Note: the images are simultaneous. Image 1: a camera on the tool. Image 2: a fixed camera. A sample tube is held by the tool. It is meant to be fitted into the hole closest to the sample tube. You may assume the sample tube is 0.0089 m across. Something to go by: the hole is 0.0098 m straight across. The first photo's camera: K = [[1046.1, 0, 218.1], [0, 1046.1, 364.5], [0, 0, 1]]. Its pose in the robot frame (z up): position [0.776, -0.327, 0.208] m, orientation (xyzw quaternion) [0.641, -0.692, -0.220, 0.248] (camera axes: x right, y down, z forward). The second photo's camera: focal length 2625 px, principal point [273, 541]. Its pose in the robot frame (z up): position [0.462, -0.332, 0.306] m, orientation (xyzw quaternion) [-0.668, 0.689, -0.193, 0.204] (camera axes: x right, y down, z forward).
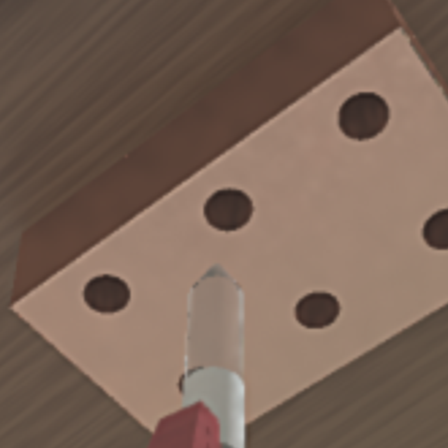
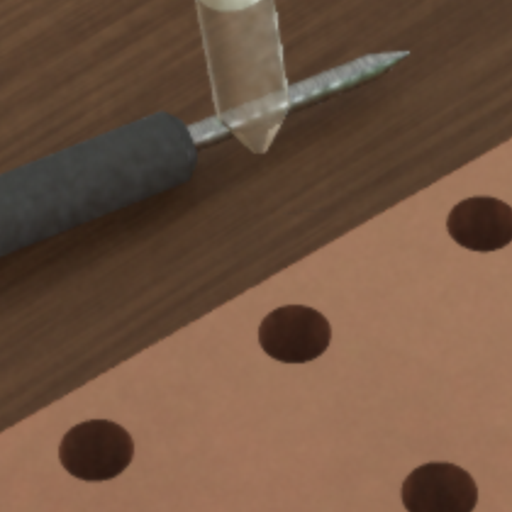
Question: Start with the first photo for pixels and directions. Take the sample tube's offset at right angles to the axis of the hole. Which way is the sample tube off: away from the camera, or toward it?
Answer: toward
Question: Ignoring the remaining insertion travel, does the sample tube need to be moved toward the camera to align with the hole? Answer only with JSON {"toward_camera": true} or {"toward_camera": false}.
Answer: {"toward_camera": false}
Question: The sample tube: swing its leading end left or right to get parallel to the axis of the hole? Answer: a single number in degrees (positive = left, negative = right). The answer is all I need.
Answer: 5
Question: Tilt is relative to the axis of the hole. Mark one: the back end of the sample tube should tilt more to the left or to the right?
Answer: right
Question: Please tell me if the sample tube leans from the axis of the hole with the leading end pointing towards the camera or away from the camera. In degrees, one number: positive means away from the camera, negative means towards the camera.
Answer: -2
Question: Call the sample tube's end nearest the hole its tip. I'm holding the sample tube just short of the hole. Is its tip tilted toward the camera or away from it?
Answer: Toward the camera.
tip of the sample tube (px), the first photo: [216, 269]
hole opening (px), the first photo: [228, 210]
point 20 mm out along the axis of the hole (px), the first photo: [236, 266]
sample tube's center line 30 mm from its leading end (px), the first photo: [213, 389]
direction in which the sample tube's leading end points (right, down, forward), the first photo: [0.01, -0.66, 0.75]
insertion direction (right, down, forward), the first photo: [-0.06, -0.62, 0.78]
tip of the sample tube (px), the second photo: [259, 146]
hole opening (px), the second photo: [294, 333]
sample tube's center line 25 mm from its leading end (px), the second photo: [236, 10]
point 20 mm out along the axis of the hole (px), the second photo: [292, 237]
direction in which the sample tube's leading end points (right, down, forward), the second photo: [0.10, 0.50, 0.86]
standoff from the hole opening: 29.9 mm
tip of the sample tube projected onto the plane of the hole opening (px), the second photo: [265, 296]
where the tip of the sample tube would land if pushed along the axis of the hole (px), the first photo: [207, 182]
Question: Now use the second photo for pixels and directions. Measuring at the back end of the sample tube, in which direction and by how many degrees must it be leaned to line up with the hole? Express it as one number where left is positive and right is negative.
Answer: -5°
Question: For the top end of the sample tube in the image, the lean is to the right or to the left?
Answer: left
